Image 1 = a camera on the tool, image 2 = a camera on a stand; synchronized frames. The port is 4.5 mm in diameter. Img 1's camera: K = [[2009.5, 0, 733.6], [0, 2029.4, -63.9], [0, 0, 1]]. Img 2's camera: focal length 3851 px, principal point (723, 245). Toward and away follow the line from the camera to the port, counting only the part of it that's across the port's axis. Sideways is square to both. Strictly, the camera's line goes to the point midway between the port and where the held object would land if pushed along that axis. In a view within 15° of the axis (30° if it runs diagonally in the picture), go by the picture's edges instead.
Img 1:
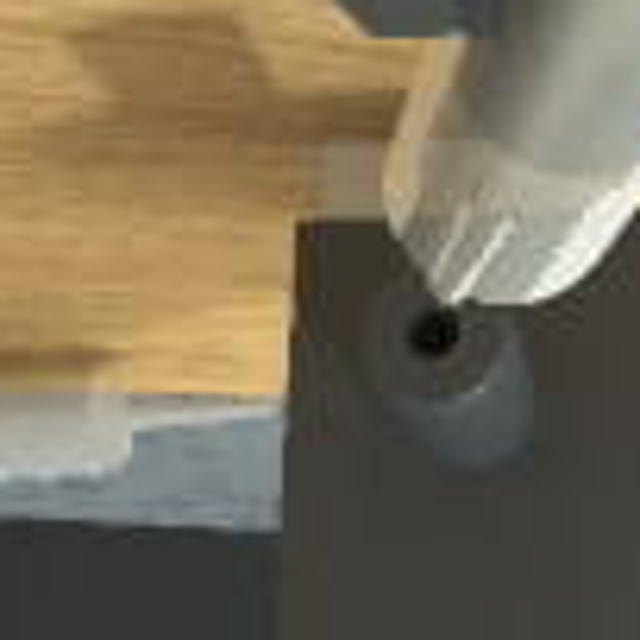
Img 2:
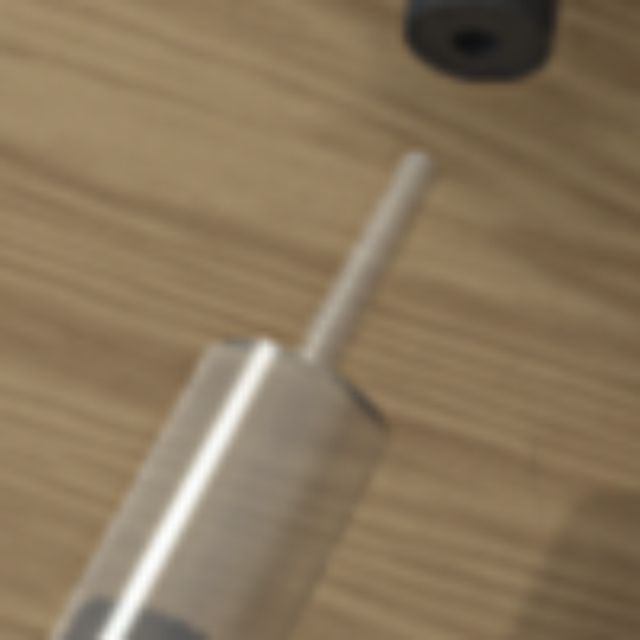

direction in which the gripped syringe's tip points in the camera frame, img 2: [0.38, -0.80, 0.47]
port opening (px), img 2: (476, 44)
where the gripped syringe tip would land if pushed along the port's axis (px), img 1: (467, 323)
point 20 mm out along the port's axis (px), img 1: (396, 266)
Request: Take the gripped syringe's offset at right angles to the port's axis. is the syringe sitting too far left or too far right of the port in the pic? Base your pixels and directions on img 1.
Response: too far right
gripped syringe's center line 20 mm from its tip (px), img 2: (323, 352)
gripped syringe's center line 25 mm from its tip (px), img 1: (503, 186)
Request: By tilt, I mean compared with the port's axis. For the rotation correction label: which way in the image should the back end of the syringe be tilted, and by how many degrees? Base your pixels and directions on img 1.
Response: Left, 15°
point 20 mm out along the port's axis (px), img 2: (444, 238)
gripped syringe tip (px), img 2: (423, 164)
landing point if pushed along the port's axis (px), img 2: (443, 46)
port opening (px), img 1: (432, 332)
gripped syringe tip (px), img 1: (448, 284)
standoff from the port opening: 12.3 mm
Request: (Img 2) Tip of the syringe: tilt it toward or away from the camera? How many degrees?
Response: Away, 3°
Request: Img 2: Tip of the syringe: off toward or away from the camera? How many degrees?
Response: Toward, 3°
